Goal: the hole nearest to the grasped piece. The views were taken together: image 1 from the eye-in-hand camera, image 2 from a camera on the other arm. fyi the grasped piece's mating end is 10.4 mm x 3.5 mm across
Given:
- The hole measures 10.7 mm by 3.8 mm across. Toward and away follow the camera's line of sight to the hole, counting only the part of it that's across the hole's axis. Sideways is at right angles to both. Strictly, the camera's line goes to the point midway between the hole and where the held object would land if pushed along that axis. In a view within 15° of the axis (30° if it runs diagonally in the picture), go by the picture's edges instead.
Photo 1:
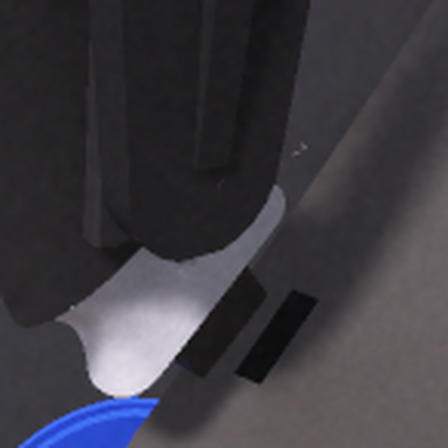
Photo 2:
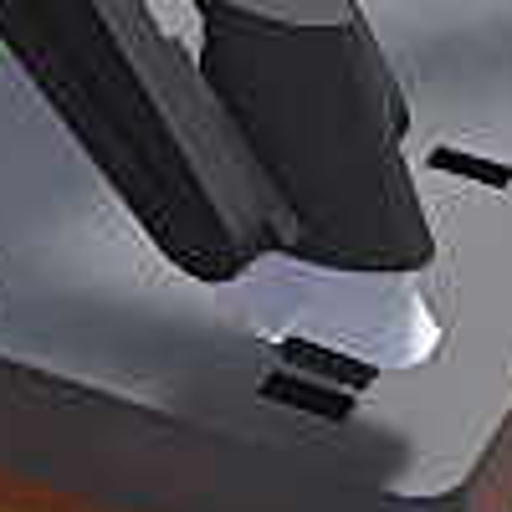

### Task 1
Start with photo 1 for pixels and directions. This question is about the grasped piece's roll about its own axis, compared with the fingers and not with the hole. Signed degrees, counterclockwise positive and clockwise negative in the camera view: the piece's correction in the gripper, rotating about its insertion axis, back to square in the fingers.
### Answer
-9°

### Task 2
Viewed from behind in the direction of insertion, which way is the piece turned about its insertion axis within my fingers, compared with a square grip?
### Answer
Anticlockwise

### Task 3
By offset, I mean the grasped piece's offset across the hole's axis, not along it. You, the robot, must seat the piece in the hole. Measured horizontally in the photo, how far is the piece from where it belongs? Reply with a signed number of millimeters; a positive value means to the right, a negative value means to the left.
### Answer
-4 mm

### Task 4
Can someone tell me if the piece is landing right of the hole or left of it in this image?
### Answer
It's landing left of it.

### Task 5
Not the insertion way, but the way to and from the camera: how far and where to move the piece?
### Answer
1 mm farther from the camera

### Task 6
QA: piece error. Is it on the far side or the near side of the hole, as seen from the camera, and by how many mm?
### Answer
Near side, 1 mm

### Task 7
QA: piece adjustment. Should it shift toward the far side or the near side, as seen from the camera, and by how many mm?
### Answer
Far side, 1 mm

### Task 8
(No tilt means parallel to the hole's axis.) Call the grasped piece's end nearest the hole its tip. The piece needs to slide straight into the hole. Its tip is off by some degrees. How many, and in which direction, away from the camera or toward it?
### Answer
2 degrees, away from the camera.
